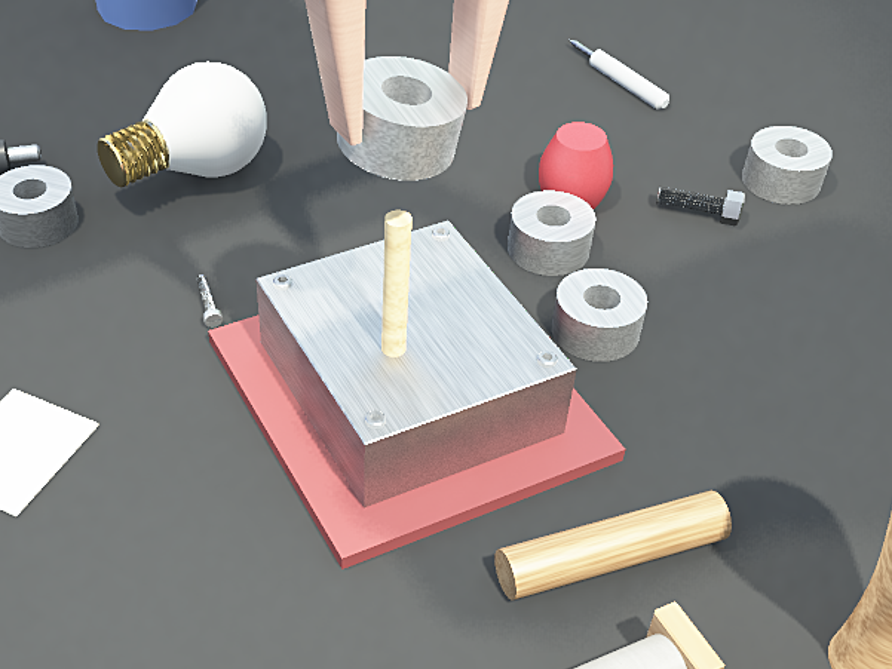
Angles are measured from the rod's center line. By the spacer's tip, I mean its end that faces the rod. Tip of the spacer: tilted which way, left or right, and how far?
9° to the left
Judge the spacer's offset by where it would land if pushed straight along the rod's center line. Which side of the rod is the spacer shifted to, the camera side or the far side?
The camera side, 2.9 mm.
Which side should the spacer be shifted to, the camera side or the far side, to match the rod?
The far side, 2.9 mm.
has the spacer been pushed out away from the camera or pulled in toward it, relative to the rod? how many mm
pulled in toward the camera, 2.9 mm
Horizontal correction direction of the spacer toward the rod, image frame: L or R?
R
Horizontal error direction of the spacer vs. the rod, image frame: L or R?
L
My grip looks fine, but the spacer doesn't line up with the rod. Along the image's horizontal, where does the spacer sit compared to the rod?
To the left of it.
